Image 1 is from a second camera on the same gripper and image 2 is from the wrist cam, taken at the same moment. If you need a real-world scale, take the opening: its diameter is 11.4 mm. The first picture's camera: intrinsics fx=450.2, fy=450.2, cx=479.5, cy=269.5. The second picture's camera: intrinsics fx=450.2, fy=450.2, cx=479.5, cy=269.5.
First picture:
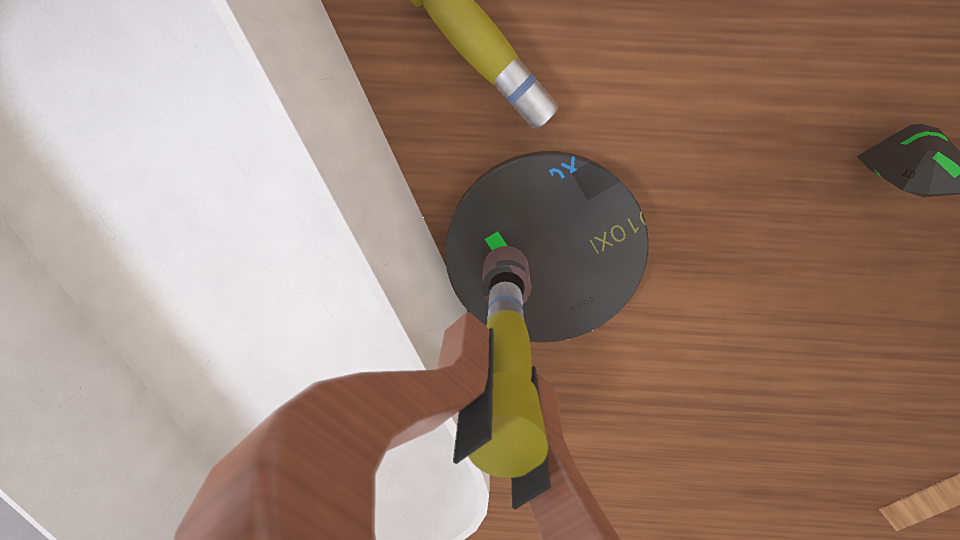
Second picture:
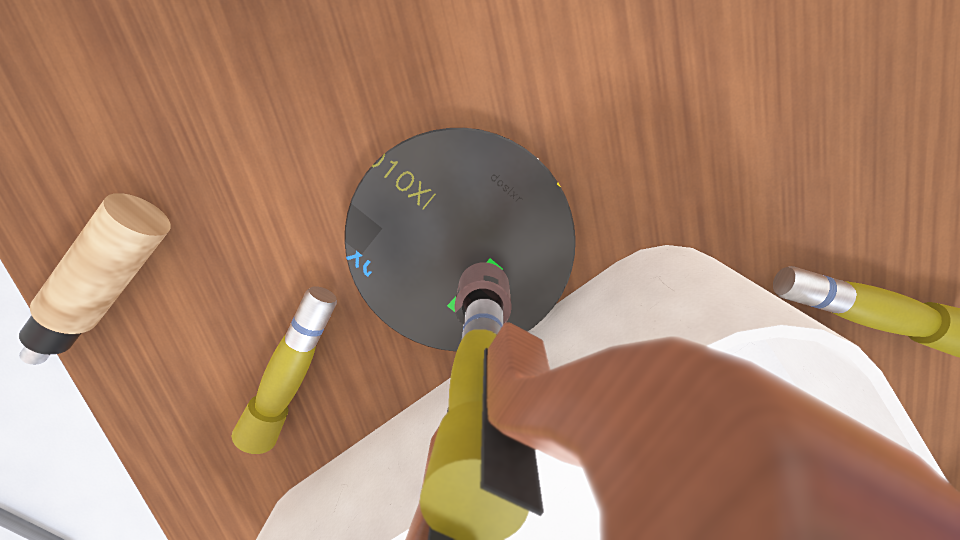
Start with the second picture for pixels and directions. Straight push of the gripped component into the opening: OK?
Yes. It's lined up and straight, so slide it straight in.
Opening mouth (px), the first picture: x=506, y=288
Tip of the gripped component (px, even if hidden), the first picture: x=505, y=294
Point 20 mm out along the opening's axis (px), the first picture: x=507, y=320
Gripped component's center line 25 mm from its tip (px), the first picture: x=505, y=338
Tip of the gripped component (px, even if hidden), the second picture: x=484, y=314
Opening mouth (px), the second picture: x=482, y=308
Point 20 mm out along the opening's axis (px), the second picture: x=481, y=342
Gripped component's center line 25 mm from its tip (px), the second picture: x=481, y=363
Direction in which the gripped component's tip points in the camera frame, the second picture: [0.03, -0.32, 0.95]
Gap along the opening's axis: 3.7 mm
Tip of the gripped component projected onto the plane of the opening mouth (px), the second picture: x=484, y=308
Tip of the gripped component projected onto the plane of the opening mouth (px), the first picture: x=505, y=289
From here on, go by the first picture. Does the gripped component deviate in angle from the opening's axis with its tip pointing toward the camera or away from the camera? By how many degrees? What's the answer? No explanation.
1° away
